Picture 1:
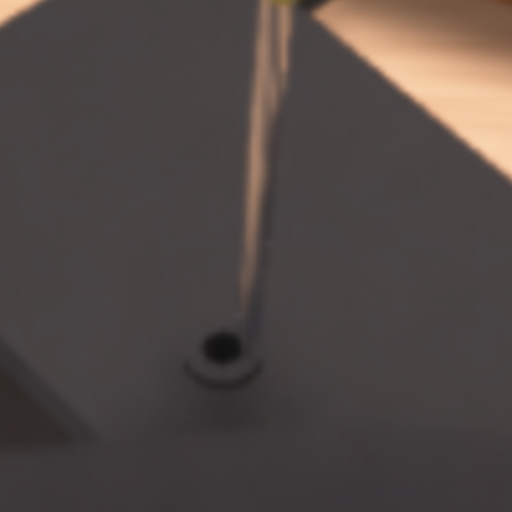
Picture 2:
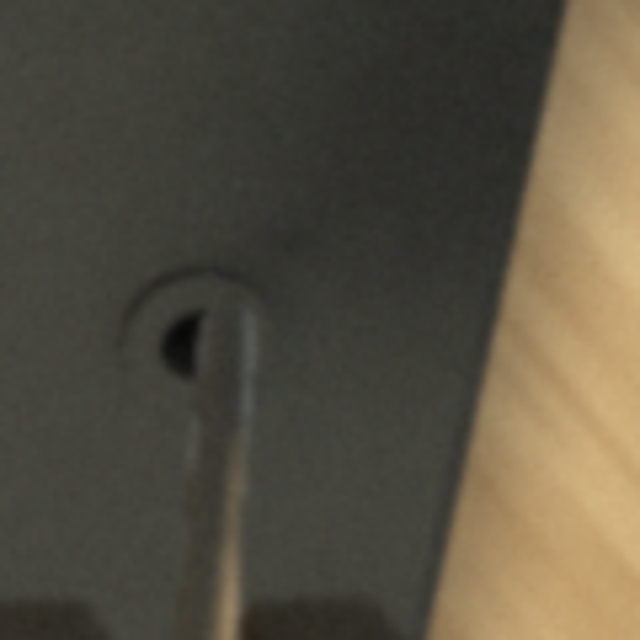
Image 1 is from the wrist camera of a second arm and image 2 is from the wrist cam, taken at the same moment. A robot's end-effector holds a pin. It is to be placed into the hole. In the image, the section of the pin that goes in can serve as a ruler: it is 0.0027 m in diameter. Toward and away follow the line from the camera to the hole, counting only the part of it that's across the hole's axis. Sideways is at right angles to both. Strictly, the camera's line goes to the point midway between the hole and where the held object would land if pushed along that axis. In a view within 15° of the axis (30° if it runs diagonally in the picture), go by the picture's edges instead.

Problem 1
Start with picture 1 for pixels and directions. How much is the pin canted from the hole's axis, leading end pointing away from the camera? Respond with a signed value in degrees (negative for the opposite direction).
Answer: -12.9
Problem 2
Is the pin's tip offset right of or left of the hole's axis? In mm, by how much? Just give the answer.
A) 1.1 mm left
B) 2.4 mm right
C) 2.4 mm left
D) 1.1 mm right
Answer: B
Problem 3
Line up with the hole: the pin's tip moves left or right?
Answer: Left
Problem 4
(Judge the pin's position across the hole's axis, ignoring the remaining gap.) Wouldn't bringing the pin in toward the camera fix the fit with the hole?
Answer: No
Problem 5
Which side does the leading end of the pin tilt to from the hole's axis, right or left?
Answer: Left
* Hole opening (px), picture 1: (223, 347)
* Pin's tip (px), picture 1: (246, 356)
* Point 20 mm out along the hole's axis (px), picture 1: (218, 228)
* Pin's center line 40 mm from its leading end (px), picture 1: (274, 21)
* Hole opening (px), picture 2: (198, 345)
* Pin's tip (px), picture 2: (231, 293)
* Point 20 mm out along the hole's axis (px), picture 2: (271, 479)
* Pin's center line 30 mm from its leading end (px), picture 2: (209, 564)
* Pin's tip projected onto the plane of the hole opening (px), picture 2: (219, 273)
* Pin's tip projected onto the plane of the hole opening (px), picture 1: (247, 376)
